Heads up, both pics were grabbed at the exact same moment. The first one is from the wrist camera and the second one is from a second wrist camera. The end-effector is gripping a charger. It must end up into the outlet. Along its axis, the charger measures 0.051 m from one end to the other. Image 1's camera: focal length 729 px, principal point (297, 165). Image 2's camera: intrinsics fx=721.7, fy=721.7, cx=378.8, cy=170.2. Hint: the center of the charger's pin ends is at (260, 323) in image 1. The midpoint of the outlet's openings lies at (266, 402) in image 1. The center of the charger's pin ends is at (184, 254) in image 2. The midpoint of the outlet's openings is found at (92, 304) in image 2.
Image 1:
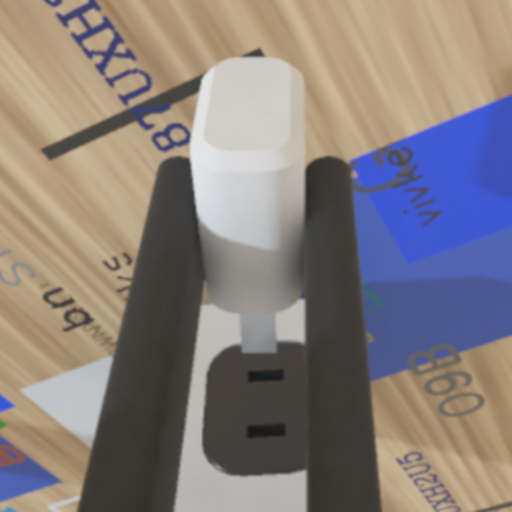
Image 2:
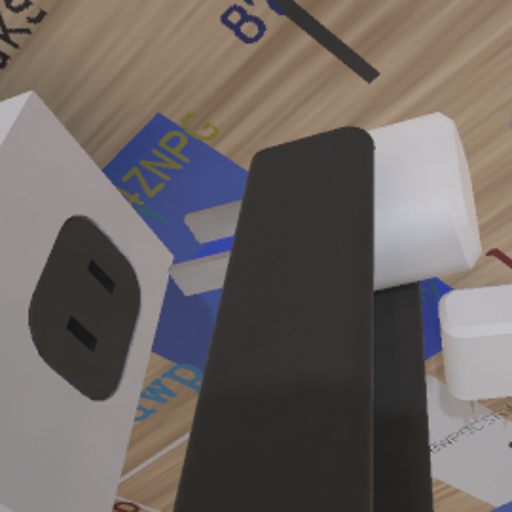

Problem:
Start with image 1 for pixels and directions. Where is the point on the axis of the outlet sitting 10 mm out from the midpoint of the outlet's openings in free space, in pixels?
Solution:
(262, 371)

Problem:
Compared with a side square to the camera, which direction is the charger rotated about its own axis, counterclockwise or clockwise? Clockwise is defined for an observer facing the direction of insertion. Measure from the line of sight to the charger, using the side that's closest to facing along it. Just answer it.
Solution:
clockwise

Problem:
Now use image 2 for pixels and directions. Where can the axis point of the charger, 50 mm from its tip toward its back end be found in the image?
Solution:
(458, 185)

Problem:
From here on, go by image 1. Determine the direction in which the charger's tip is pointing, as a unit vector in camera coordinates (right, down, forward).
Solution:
[0.00, 0.78, 0.63]

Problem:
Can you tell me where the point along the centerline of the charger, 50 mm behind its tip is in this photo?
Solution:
(250, 107)

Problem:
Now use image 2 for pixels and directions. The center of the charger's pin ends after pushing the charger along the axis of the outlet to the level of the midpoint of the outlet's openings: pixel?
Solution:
(101, 280)

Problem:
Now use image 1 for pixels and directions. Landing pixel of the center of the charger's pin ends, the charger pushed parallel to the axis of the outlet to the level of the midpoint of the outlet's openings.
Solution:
(266, 378)

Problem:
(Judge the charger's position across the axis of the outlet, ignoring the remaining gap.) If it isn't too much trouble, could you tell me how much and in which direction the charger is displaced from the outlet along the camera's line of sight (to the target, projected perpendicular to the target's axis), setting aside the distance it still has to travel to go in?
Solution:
5.7 mm away from the camera

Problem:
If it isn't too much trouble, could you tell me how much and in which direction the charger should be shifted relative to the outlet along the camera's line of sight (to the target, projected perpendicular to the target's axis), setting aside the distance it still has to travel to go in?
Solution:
5.7 mm toward the camera

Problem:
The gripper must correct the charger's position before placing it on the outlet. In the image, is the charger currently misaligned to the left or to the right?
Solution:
To the right

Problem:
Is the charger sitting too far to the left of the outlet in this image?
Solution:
No

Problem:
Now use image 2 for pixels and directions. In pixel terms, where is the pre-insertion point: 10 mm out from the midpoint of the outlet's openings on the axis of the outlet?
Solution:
(141, 289)

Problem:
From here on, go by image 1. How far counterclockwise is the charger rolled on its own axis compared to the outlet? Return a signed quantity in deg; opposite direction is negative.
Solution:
-2

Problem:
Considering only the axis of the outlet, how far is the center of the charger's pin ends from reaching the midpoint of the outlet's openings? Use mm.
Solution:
17.1 mm

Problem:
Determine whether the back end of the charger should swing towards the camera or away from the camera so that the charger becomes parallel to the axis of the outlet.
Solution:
away

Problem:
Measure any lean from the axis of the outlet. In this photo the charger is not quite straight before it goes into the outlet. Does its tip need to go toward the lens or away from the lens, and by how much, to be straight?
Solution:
Toward the lens, 2°
